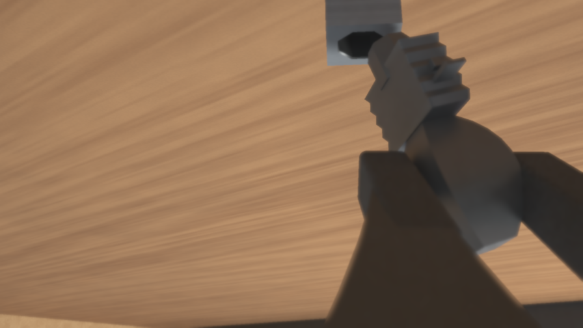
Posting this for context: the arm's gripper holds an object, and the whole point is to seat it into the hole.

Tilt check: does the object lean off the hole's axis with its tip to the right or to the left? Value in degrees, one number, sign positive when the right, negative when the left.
-20
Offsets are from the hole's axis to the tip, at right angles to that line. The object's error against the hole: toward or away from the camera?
Toward
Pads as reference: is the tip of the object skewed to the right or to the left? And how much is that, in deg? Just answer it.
20 degrees left
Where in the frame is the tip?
(387, 44)
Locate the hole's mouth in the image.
(362, 45)
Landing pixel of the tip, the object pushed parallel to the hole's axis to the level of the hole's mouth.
(386, 32)
